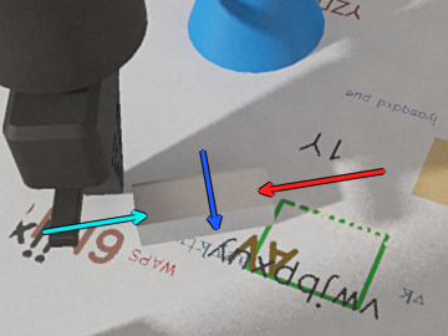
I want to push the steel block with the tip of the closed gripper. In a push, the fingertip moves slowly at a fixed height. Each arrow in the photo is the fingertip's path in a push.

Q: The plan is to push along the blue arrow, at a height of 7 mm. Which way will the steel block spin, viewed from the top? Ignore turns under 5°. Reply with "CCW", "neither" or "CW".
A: CW
